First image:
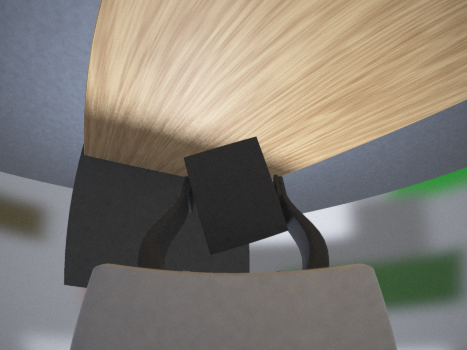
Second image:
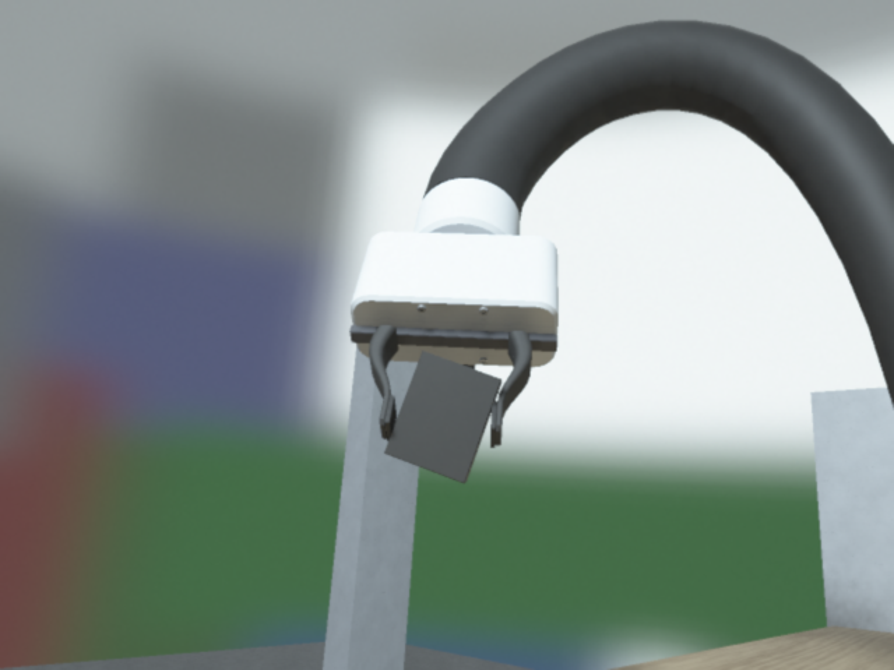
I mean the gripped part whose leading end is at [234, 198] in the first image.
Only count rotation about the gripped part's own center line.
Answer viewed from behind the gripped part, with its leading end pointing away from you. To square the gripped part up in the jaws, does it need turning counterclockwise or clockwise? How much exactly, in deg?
17° clockwise
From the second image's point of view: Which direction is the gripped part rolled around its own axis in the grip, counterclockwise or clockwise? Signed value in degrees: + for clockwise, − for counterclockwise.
17
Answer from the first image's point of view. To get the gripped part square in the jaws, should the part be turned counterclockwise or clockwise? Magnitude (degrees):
17° clockwise
